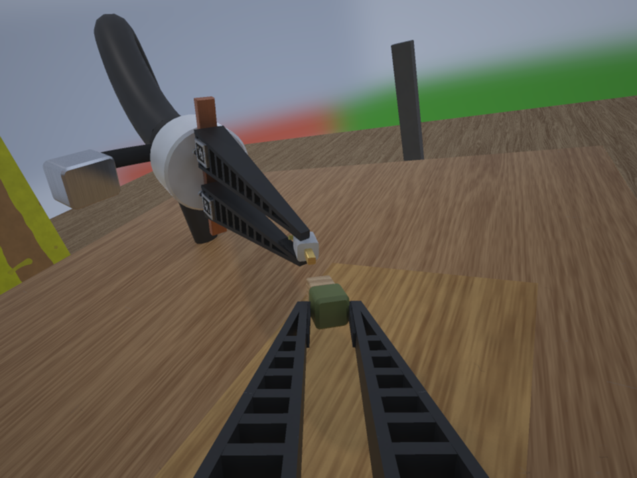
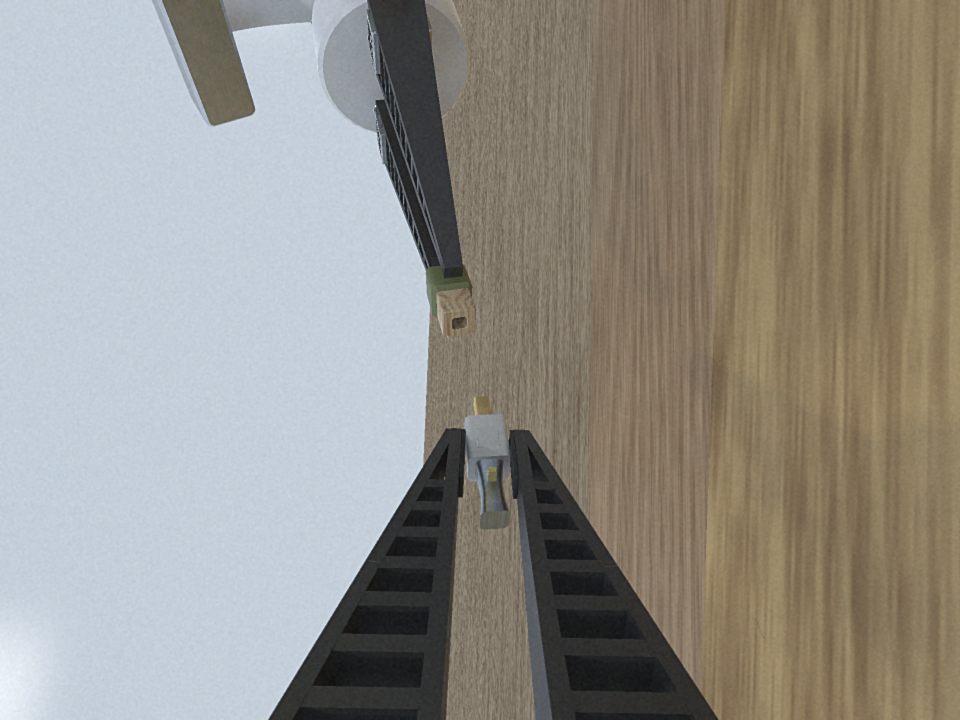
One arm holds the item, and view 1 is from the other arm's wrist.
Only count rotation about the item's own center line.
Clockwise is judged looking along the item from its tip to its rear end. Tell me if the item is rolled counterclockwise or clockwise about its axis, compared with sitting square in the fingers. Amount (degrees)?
1° counterclockwise
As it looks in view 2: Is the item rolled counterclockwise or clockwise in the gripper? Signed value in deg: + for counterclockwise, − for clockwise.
-1
